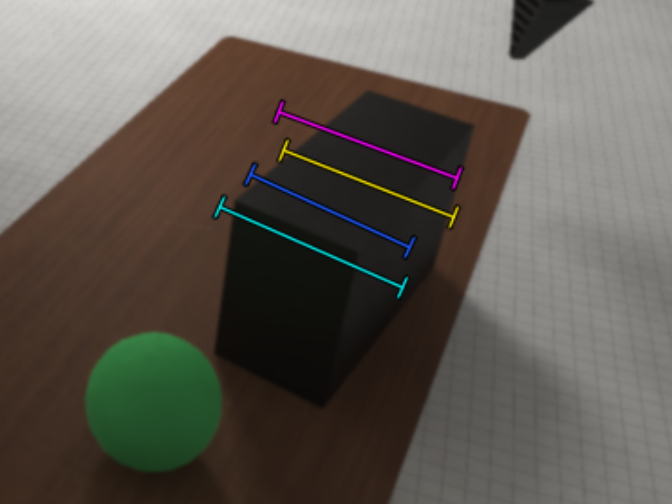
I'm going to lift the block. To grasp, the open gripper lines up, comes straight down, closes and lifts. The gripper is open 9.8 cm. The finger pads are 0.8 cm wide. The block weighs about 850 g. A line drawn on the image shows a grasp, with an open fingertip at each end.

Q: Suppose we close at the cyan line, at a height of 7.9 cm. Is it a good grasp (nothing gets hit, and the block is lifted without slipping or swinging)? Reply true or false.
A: false
